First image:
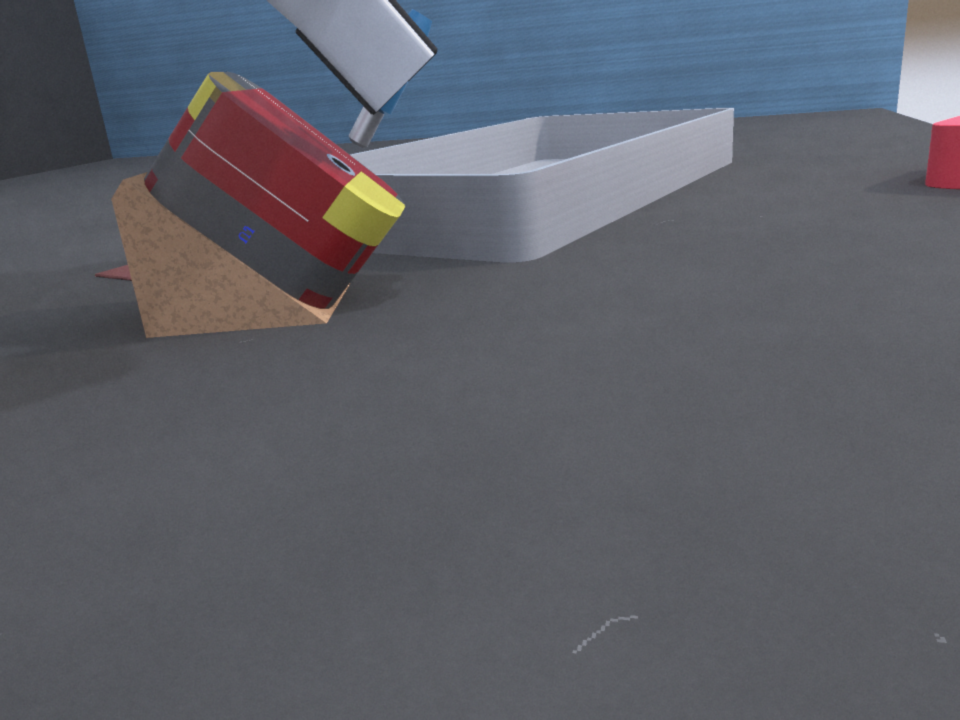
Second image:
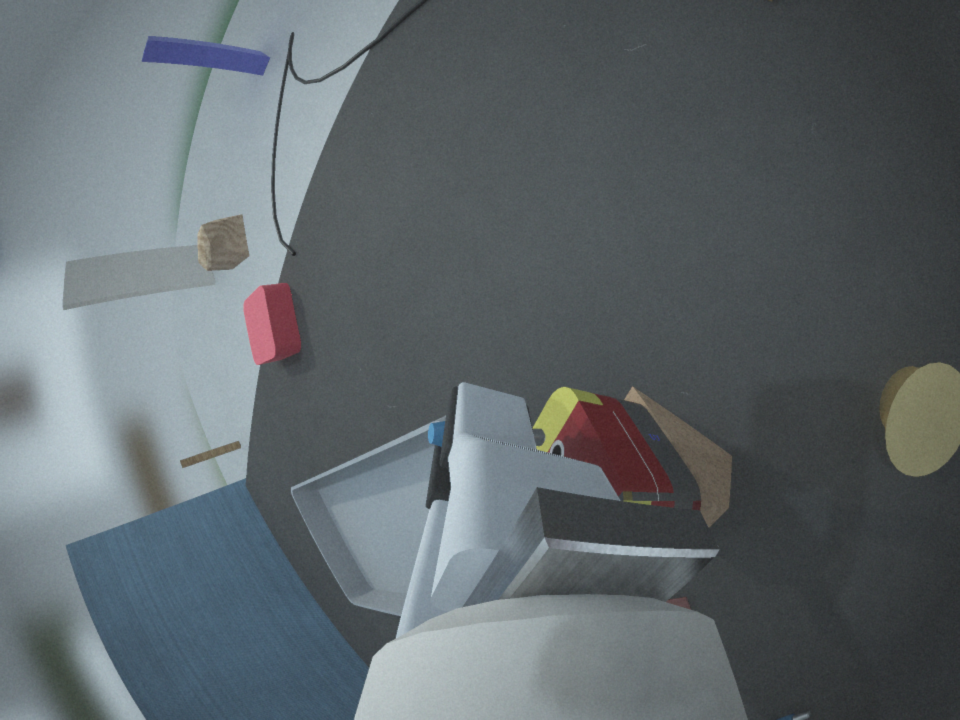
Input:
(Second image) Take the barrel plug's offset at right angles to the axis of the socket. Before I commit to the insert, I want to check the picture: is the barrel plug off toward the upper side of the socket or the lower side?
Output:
It's off toward the upper side in the picture.
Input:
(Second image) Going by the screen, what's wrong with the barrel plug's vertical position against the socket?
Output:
It's high
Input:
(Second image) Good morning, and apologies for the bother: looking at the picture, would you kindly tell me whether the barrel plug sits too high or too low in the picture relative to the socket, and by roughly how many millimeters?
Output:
Too high, by 4.5 mm
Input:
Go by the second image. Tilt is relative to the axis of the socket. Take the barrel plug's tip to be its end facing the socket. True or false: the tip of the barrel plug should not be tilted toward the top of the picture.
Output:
True
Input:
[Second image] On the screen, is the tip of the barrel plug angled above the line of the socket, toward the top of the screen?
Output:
Yes
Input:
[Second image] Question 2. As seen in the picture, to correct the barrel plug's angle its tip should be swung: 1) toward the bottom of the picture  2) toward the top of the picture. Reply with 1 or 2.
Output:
1
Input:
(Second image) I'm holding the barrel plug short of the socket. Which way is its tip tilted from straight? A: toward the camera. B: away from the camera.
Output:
B
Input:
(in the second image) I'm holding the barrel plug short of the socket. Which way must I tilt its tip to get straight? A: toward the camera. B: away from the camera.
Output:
A
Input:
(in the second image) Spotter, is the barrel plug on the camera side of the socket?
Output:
Yes
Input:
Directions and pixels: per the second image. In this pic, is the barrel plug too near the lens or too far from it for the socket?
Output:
Too near
